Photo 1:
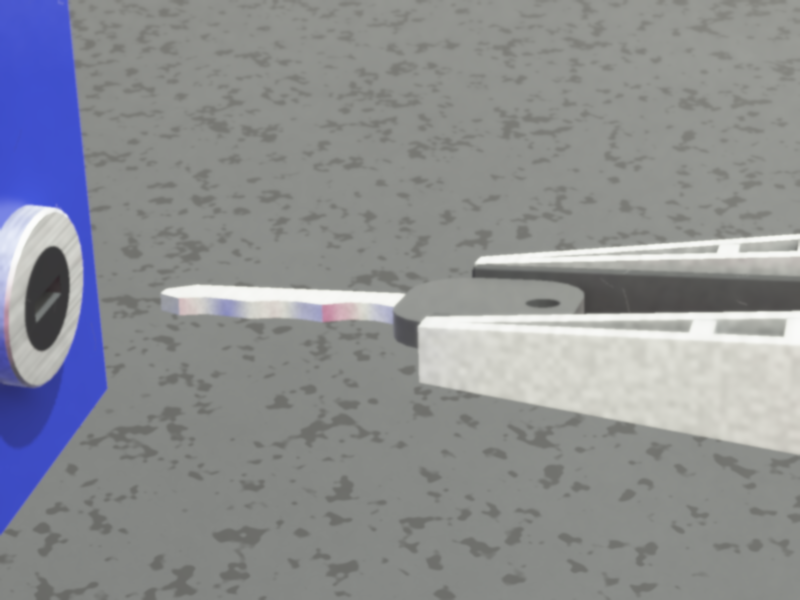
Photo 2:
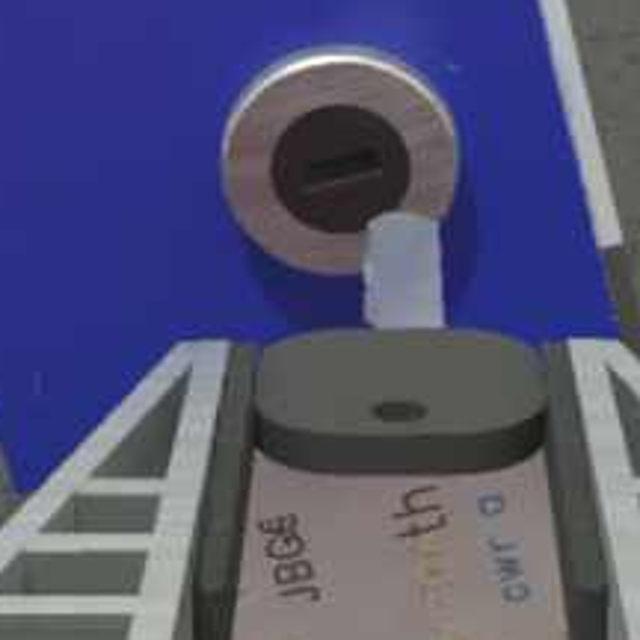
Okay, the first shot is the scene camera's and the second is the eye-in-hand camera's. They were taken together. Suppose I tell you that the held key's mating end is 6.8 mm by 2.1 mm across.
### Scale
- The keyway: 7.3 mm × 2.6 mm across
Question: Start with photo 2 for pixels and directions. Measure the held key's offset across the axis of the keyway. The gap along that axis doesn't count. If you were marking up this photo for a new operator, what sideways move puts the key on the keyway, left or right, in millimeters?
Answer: Left, 4.9 mm
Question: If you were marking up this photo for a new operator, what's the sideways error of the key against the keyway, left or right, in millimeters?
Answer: Right, 4.9 mm
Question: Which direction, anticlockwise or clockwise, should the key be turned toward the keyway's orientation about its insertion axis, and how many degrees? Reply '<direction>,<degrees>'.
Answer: anticlockwise,14
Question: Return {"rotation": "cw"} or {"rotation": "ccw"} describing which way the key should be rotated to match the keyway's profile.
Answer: {"rotation": "ccw"}
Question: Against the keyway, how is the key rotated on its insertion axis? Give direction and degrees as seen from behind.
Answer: Clockwise 14°
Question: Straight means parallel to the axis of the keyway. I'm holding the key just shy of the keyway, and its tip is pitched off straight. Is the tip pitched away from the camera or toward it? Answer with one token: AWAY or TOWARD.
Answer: AWAY
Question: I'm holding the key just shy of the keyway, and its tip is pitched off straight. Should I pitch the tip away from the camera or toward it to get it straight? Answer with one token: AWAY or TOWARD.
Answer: TOWARD
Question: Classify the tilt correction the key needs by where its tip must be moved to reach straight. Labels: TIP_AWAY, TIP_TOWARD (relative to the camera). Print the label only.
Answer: TIP_TOWARD
